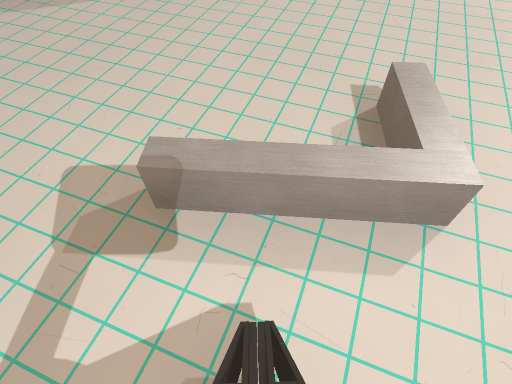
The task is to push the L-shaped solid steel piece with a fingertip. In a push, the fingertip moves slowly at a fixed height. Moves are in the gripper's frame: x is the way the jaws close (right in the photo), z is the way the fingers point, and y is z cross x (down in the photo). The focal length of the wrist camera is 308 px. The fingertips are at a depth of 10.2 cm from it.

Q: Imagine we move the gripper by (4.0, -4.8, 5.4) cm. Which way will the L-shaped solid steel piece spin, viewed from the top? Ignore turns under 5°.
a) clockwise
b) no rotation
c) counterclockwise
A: b
